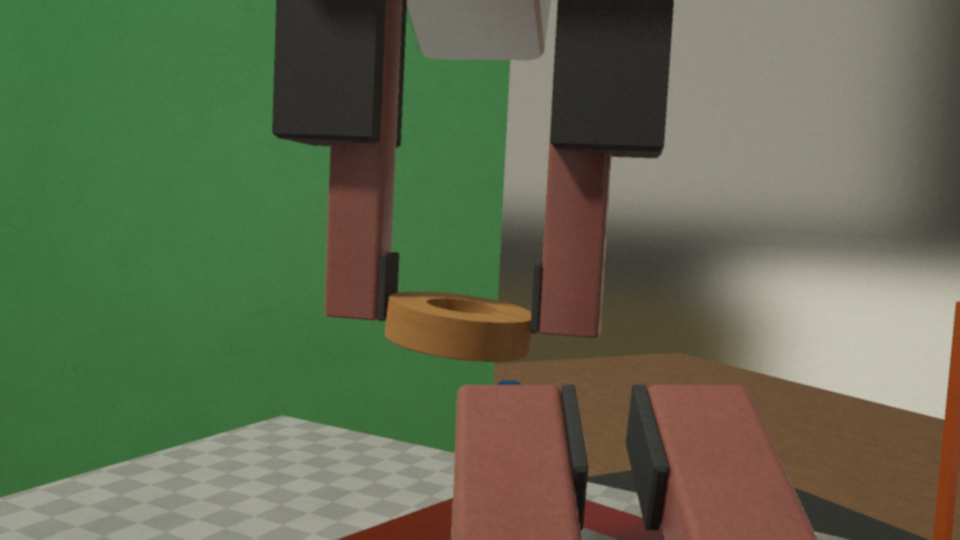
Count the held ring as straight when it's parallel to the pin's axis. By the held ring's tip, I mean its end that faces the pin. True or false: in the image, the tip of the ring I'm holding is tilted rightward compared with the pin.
False
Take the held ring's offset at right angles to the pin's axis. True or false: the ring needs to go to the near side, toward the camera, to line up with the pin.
False
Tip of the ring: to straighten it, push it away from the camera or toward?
Toward
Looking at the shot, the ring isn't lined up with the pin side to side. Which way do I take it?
Right
